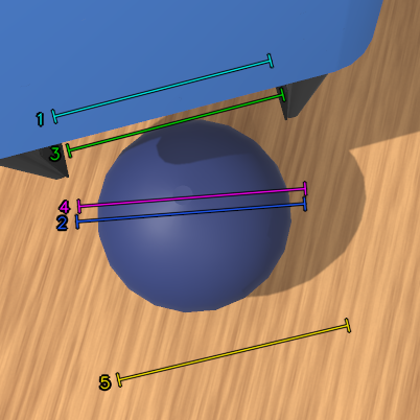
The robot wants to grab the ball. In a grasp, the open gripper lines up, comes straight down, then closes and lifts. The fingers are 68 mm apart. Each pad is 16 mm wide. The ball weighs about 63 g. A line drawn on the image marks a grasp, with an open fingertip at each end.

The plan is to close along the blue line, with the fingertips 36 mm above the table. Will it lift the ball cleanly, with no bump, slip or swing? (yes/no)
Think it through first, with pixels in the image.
Open fingertips: (77, 221) and (304, 203)
Way in: clear.
The fingers overlap it by 23 mm from their tips.
Width at the pads: 55 mm
Once gripped, the pads press on it about 10° from head-on.
Weight: about 63 g
Center of mass: (195, 215), 1 mm horizontally from the middle of where it's gripped
The pads can hold that.
Answer: yes
